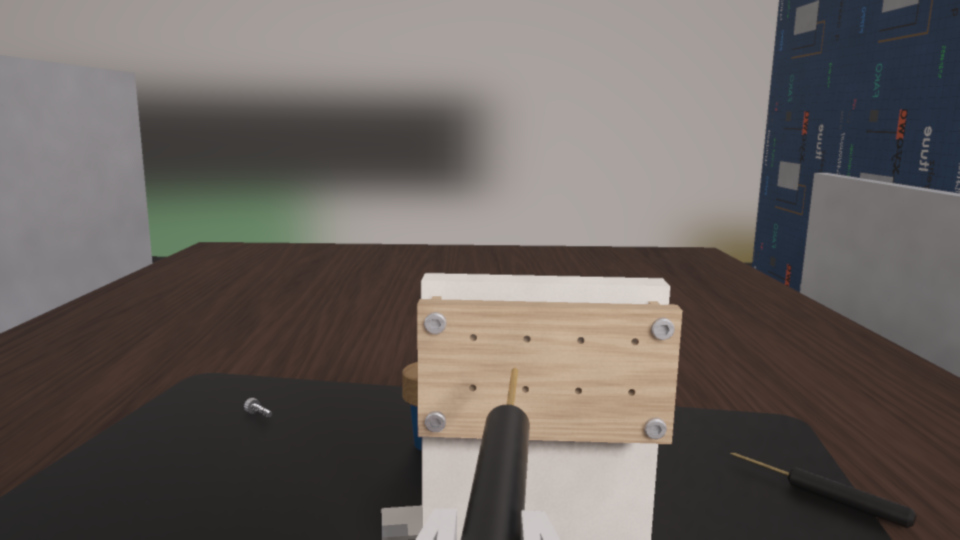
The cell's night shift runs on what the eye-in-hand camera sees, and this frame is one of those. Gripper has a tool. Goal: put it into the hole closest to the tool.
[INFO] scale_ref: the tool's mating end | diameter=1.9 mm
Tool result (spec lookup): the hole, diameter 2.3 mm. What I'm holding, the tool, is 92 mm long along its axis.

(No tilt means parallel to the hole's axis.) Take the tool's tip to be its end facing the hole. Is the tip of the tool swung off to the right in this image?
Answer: Yes.

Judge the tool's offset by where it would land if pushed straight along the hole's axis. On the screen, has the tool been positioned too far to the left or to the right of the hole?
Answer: It has been positioned too far to the left.
